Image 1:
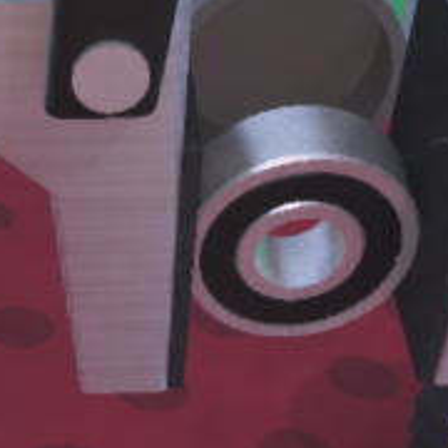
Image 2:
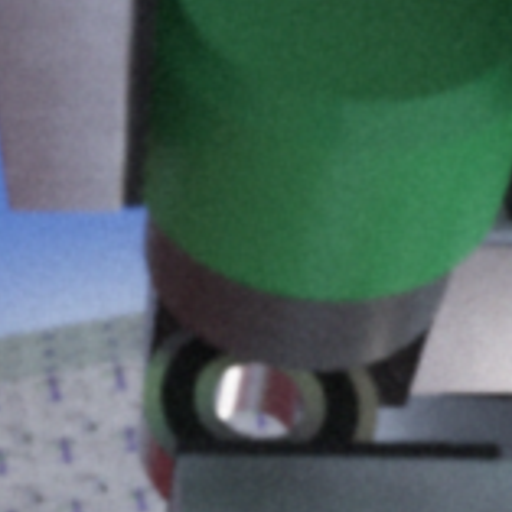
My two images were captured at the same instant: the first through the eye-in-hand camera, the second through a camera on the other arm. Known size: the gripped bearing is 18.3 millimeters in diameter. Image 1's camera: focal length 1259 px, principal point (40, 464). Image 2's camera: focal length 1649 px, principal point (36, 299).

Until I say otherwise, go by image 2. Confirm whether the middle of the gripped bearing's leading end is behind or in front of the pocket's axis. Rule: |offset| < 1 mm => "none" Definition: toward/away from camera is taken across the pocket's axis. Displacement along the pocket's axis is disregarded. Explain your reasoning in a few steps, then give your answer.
Image 2: leading end at (259, 400), pocket at (294, 250)
Image 1: leading end at (289, 203), pocket at (282, 83)
Let g be the gap along the axis, d the offset away from image 2's camera, and s the offset to the right in image 2
s ≈ -0.3 mm
In image 2 it looks 11.9 mm out along the axis: 0.68 g - 0.73 d = 11.9
In image 1 it looks -1.6 mm across the axis (right is positive): 1.0 d + 0.06 s = -1.6
Solving: g = 15.8 mm, d = -1.6 mm
=> in front
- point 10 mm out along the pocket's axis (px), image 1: (298, 151)
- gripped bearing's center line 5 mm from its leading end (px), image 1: (297, 243)
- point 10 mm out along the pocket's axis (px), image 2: (276, 338)
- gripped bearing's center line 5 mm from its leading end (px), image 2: (252, 437)
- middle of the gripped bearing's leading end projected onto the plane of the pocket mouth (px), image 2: (287, 265)
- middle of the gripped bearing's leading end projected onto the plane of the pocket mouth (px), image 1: (265, 90)
